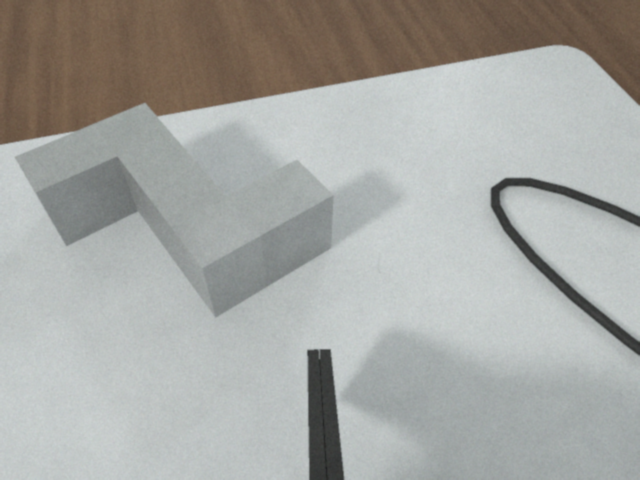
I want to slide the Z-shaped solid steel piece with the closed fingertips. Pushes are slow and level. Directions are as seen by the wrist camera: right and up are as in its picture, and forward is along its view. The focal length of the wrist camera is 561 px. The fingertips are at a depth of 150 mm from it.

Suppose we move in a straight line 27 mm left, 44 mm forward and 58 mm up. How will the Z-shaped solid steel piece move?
It slides, and turns counterclockwise by about 25° (seen from above).

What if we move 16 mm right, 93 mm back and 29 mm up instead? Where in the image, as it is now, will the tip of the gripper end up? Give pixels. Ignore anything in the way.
[478, 323]
